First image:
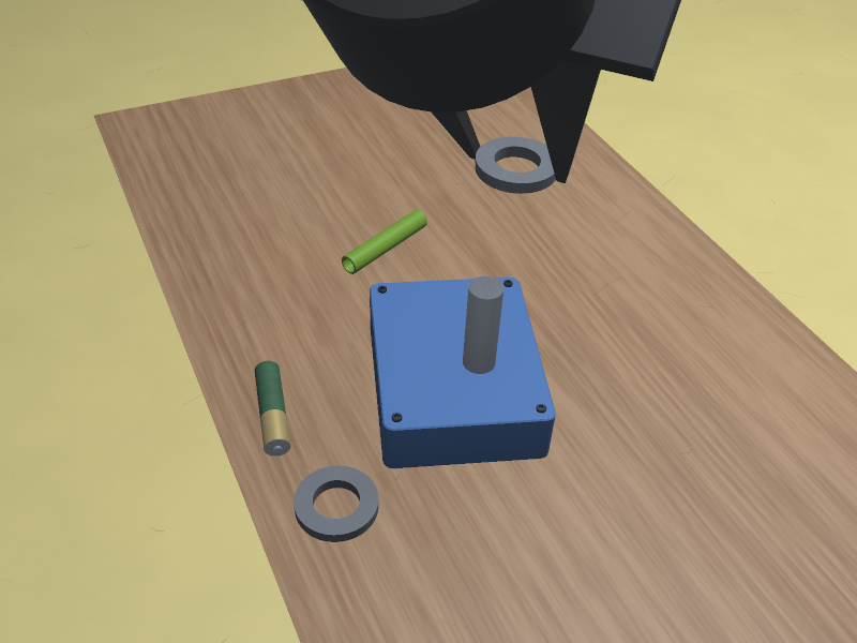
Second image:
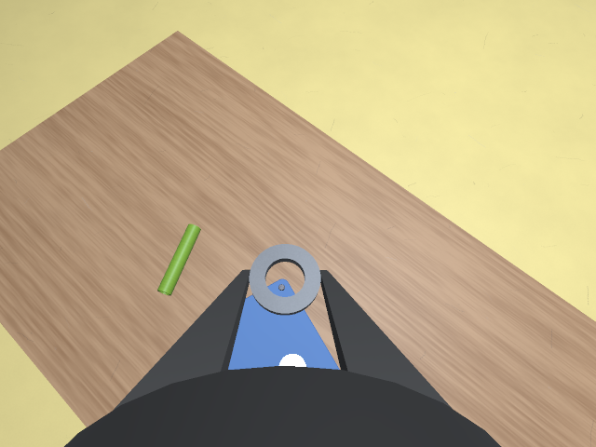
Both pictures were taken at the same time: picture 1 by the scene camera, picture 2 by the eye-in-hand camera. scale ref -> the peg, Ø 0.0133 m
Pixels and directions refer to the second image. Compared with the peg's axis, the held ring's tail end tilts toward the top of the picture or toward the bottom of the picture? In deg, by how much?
0°
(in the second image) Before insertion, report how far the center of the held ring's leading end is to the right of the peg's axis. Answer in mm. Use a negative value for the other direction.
-4.0
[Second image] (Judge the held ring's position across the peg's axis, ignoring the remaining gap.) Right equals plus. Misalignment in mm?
-4.0 mm
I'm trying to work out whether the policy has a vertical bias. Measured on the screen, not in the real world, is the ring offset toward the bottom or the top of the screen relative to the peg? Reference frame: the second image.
Top
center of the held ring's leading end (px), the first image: (516, 169)
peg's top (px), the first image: (486, 287)
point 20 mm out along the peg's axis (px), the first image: (490, 245)
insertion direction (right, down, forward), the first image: [-0.03, 0.73, 0.68]
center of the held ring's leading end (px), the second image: (285, 280)
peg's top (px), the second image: (292, 368)
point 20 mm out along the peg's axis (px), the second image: (293, 365)
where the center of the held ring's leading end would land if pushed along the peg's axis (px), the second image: (284, 296)
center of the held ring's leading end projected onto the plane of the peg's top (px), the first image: (509, 232)
